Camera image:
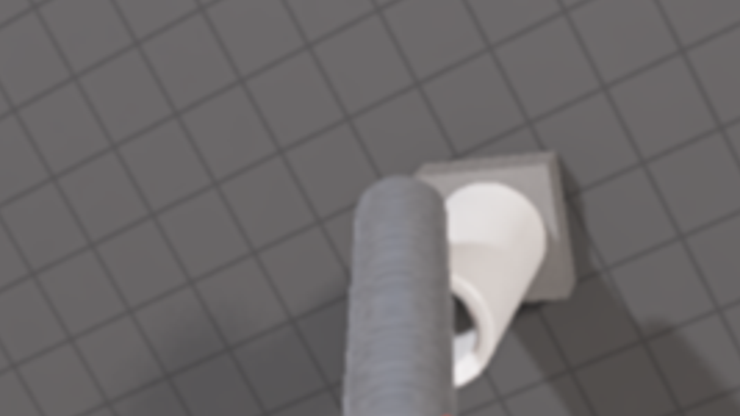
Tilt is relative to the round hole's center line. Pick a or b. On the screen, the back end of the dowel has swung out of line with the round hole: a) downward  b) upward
a

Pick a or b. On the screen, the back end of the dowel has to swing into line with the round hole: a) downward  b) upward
b

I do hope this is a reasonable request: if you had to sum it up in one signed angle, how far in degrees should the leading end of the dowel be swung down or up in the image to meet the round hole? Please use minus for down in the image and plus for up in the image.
-9°

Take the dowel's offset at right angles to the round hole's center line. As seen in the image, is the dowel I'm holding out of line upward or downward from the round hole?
upward

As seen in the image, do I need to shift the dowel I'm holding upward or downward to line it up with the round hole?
downward

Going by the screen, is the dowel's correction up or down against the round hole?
The correction is down on the screen.

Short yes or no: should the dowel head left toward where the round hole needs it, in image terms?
No

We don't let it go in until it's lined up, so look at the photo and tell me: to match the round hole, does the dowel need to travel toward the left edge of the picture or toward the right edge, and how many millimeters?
Toward the right edge, 2.8 mm

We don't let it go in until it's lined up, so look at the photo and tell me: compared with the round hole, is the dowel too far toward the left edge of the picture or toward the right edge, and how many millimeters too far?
Toward the left edge, 2.8 mm

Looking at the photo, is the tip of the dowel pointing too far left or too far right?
It's pointing too far left.
